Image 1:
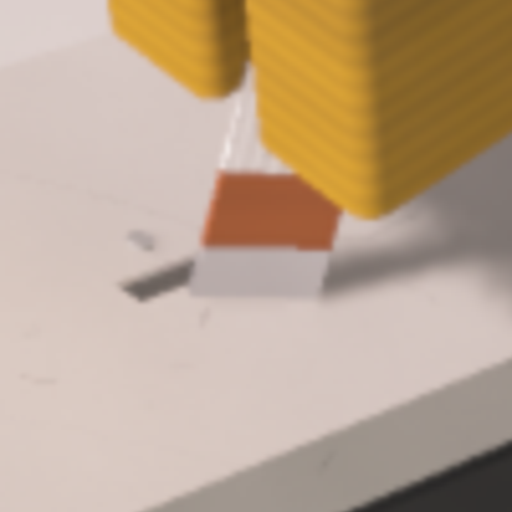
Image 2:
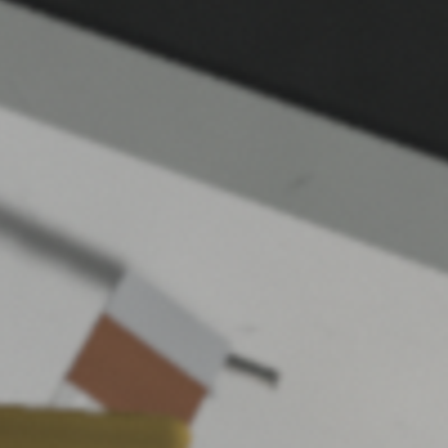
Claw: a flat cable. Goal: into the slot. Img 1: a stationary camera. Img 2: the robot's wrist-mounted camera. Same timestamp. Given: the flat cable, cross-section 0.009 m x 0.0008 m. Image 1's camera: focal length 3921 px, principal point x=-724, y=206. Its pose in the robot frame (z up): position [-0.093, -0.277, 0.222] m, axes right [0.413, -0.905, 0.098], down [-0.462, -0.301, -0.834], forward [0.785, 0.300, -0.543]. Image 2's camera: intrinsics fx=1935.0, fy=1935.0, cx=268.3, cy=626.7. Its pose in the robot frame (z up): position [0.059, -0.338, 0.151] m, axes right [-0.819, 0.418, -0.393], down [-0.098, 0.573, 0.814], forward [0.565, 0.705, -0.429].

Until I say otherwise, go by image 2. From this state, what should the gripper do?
Turn the flat cable 29 degrees counterclockwise, as seen from its back end. Move the flat cable 3.3 mm right and 3.6 mm to the far side. Then slide it straight in.
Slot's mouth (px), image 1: x=182, y=272
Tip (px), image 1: x=252, y=294
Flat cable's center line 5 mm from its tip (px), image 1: x=269, y=233
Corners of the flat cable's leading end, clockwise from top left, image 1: x=187, y=289, x=313, y=291, x=317, y=298, x=190, y=296
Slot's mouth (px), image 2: x=208, y=354
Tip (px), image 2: x=179, y=308
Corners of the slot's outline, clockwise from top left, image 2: x=143, y=321, x=275, y=372, x=274, y=387, x=143, y=337
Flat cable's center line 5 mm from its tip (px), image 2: x=148, y=363
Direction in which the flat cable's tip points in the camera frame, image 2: [0.39, -0.82, 0.43]
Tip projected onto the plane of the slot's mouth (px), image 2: x=180, y=306
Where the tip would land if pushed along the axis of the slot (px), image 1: x=251, y=296
